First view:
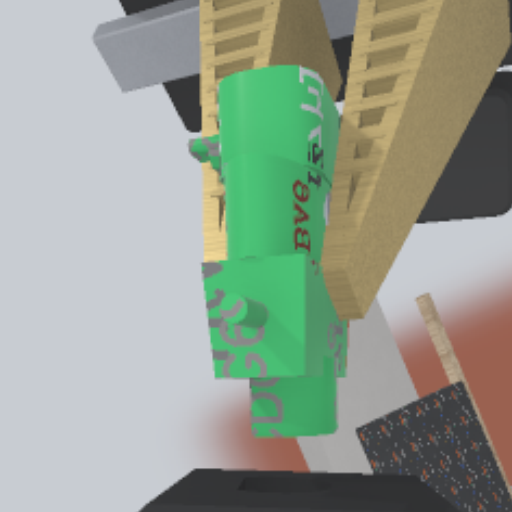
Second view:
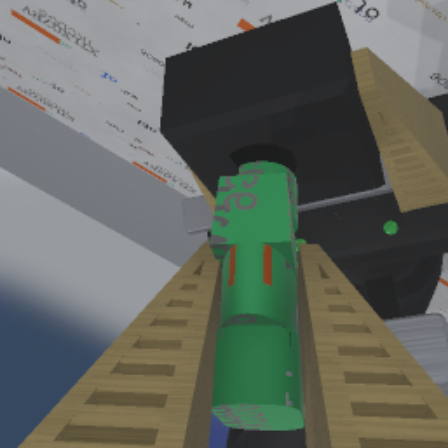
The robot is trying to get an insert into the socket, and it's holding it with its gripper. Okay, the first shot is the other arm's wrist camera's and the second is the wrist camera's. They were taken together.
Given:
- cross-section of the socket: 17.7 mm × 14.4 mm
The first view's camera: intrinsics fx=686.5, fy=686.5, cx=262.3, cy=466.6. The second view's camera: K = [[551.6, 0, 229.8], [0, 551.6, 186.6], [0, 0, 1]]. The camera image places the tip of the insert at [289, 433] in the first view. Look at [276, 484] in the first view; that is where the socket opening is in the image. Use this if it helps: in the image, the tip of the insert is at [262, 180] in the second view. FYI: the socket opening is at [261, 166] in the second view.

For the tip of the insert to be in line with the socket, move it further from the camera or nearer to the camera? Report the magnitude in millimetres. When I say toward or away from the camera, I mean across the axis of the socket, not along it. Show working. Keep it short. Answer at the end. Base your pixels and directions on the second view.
The second view: tip at [262, 180], socket at [261, 166]
The first view: tip at [289, 433], socket at [276, 484]
Let g be the gap along the axis, d the offset away from the second view's camera, and s the offset to the right in the second view
s ≈ 0.1 mm
In the second view it looks 3.2 mm out along the axis: 0.81 g + 0.58 d = 3.2
In the first view it looks 8.2 mm out along the axis: 0.99 g - 0.13 d - 0.05 s = 8.2
Solving: g = 7.6 mm, d = -5.1 mm
Answer: further, 5.1 mm
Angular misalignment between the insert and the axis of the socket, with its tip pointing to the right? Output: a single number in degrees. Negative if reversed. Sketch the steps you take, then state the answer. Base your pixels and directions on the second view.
Tip at [262, 180]
50 mm back along its center line: [259, 414]
If it were straight, that would be at [273, 414]
The difference has a component of 13.8 px to the left
At about 5.64 px/mm, that's 13.8 / 5.64 = 2.4 mm
Its back end leans asin(2.4 / 50) = 3° that way, so its tip points to the right
Answer: +3
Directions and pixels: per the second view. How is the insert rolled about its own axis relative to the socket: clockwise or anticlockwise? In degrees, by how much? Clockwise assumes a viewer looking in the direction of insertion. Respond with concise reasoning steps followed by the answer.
Across its tip, its midline runs from [237, 181] to [287, 178]
Matched to the socket, that would run from [238, 184] to [286, 175]
So it's rolled about 13° clockwise
Answer: clockwise, 13°
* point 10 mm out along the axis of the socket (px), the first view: [278, 419]
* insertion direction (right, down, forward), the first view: [-0.02, 0.99, 0.12]
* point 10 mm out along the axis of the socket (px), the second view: [262, 201]
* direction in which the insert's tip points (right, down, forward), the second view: [0.04, -0.84, 0.54]
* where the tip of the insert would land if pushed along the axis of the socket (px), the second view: [260, 153]
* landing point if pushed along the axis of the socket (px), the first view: [288, 480]
